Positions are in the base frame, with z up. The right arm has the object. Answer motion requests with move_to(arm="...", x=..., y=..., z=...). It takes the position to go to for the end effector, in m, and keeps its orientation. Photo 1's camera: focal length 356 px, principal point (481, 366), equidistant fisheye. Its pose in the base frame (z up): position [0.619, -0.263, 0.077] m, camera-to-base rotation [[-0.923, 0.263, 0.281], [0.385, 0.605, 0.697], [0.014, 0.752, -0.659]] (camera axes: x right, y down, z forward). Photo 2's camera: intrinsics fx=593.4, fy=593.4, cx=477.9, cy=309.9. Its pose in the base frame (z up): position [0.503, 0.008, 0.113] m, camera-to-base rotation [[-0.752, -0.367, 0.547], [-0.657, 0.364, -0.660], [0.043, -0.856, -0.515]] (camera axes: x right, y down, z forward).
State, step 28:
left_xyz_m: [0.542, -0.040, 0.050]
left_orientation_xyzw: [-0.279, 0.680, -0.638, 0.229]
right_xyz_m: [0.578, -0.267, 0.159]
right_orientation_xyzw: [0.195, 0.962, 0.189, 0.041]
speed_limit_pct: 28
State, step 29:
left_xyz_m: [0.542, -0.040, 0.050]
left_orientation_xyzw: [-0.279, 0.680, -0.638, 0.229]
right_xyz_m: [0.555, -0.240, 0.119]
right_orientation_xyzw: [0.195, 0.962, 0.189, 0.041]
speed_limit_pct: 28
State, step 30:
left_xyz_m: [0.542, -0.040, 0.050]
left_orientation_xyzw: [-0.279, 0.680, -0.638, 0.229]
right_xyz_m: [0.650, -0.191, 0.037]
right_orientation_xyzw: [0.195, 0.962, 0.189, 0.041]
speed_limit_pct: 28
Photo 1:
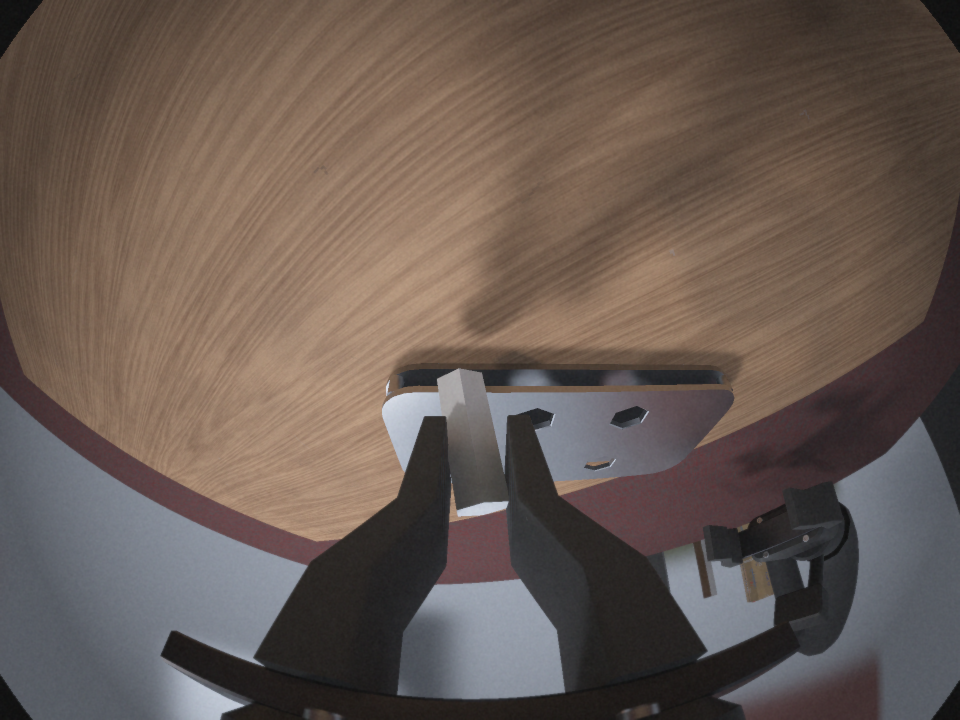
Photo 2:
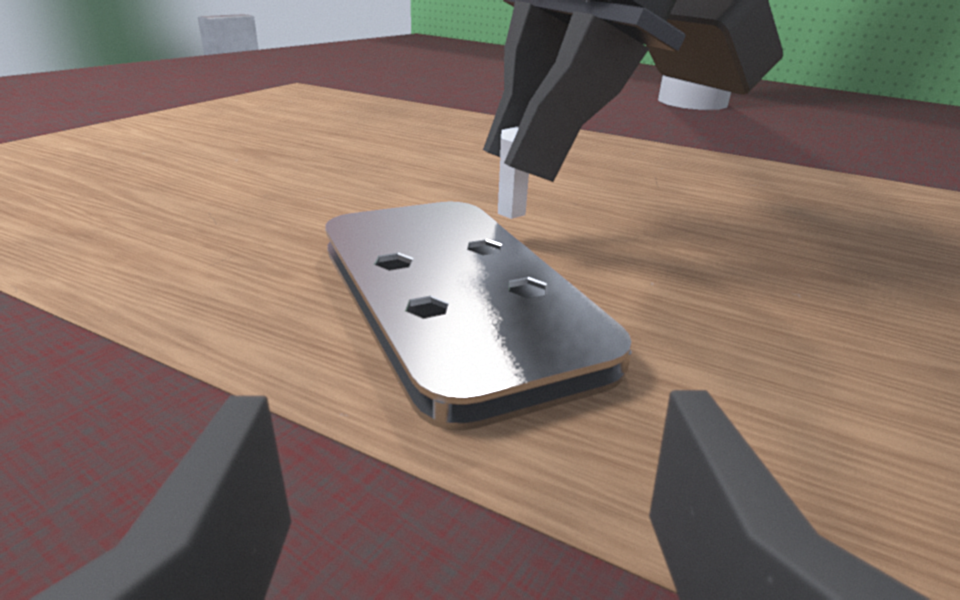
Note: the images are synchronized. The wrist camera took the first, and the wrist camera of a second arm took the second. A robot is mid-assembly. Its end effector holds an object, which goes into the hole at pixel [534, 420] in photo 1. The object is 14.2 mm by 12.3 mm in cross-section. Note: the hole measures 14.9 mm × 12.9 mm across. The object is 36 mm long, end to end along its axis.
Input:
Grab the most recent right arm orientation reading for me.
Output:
[0.195, 0.962, 0.189, 0.041]

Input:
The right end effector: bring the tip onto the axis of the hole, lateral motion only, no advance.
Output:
move_to(arm="right", x=0.638, y=-0.158, z=0.037)

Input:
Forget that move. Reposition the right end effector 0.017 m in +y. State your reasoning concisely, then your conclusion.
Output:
Now at [0.650, -0.191, 0.037]
Move by [0.000, 0.017, 0.000]
x: 0.650 + 0.000 = 0.650
y: -0.191 + 0.017 = -0.174
z: 0.037 + 0.000 = 0.037
So: move_to(arm="right", x=0.650, y=-0.174, z=0.037)
